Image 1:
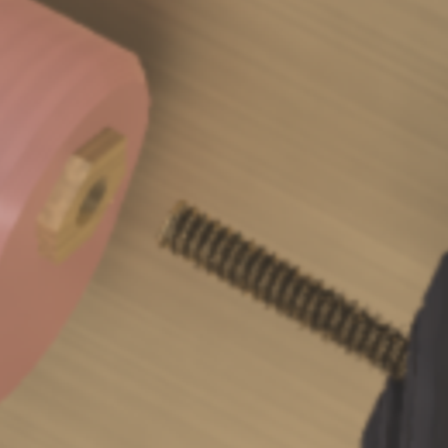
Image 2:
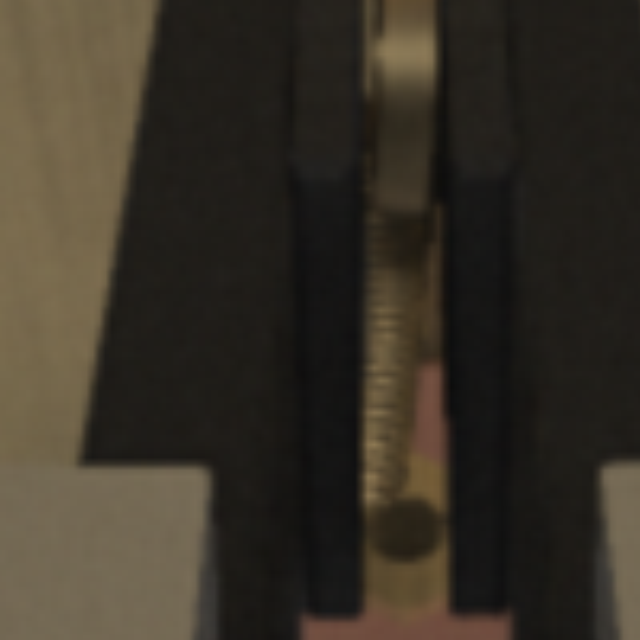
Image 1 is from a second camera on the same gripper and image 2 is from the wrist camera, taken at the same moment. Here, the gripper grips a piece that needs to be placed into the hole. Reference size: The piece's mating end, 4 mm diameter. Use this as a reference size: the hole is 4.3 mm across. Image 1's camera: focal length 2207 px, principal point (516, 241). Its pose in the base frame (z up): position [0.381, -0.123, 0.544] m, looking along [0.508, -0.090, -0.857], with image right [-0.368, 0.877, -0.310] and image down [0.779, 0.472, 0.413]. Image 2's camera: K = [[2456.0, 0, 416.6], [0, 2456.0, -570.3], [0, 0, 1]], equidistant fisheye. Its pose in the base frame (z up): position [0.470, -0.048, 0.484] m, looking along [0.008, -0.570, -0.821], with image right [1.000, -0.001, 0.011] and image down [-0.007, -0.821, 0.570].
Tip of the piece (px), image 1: (169, 221)
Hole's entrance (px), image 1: (92, 201)
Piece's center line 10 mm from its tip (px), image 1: (290, 291)
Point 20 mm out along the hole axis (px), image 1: (334, 334)
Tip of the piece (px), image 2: (371, 475)
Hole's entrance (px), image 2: (405, 528)
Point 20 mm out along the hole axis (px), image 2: (403, 323)
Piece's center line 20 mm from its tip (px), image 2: (390, 242)
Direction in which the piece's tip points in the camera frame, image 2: [-0.06, 0.84, 0.54]
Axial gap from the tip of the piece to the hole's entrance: 5.9 mm
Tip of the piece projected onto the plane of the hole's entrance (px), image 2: (373, 530)
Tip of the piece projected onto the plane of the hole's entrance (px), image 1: (98, 182)

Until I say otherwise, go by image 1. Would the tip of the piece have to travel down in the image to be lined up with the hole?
Yes

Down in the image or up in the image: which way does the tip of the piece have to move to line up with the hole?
Down

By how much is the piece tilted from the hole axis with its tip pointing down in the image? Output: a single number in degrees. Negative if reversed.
-1

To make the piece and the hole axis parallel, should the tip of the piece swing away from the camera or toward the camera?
Away

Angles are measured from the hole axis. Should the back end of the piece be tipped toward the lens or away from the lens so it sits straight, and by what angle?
Toward the lens, 4°

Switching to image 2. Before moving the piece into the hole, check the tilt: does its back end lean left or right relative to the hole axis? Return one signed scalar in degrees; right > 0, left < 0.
+3
